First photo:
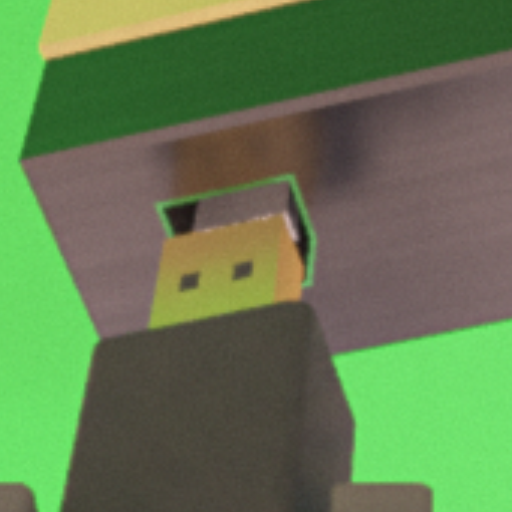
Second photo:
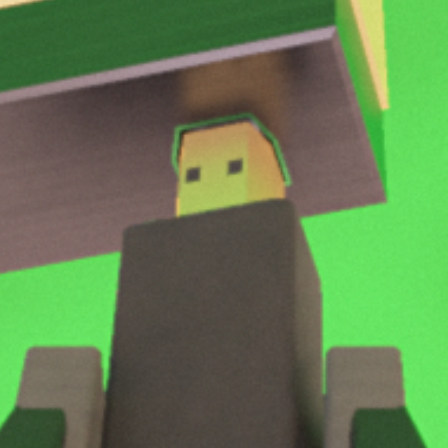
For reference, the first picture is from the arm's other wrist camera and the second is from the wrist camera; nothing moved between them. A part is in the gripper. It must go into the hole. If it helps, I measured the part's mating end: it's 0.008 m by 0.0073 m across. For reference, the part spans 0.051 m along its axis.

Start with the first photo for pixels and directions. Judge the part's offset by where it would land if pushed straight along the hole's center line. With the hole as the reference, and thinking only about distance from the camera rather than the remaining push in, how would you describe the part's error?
Further from the camera than the target

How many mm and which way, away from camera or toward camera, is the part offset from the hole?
1.1 mm away from the camera.

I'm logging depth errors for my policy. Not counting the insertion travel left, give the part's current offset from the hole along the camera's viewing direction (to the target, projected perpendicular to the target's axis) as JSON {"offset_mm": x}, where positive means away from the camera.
{"offset_mm": 1.1}
